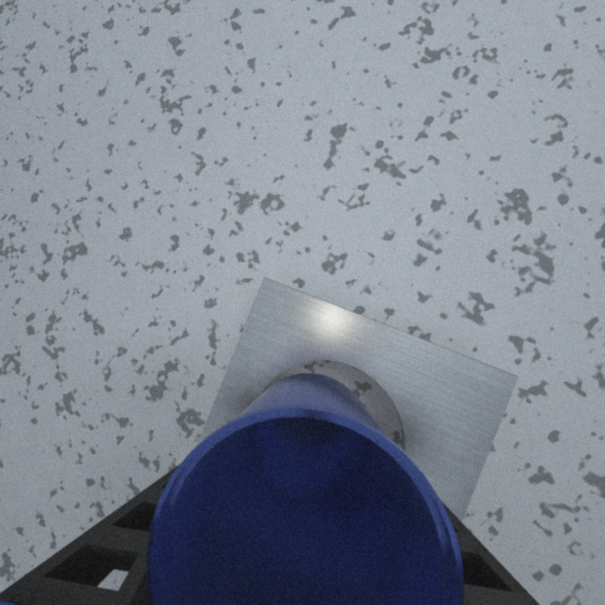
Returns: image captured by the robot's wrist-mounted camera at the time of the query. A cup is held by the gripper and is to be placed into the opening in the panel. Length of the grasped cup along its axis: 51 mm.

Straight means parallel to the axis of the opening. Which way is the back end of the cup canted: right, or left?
It's canted right.
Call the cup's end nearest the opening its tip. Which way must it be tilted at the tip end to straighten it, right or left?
right
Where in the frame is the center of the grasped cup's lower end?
[308, 437]
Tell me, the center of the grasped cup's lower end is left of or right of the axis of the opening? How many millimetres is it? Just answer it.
6.3 mm left
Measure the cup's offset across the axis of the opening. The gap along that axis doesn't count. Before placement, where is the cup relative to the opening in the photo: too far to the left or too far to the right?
It's too far to the left.
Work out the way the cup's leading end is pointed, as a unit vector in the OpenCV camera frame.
[0.07, 0.06, 1.00]
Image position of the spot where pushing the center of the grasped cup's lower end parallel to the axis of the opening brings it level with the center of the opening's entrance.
[309, 435]
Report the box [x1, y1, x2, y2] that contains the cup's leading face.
[246, 373, 373, 503]
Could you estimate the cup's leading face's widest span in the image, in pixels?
131
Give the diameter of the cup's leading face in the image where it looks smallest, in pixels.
124
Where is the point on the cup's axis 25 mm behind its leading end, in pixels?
[305, 479]
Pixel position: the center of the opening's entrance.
[324, 438]
